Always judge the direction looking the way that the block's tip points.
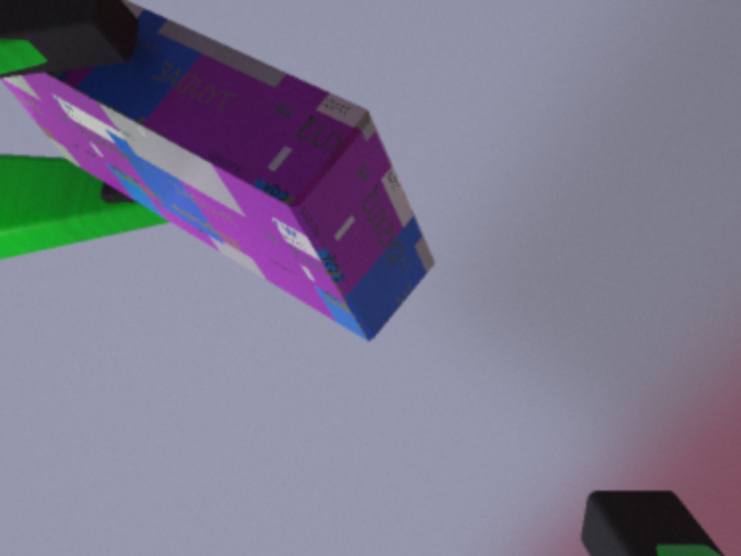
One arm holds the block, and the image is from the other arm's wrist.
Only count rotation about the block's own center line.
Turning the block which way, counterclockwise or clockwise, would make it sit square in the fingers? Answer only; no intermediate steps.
Clockwise

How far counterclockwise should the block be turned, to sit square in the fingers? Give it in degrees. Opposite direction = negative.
-7
